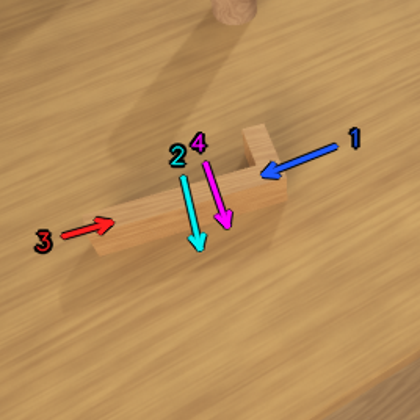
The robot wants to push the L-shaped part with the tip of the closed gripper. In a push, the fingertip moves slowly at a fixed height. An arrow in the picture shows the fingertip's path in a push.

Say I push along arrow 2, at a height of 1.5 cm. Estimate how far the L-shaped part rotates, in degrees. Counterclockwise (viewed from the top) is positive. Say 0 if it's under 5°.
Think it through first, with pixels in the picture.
The push goes from (183, 177) to (199, 248).
In the picture, it goes mostly down.
The center of mass is at (205, 196).
The push's line passes left of the center of mass.
Pushing down, left of the center of mass, turns it counterclockwise.
Answer: 34
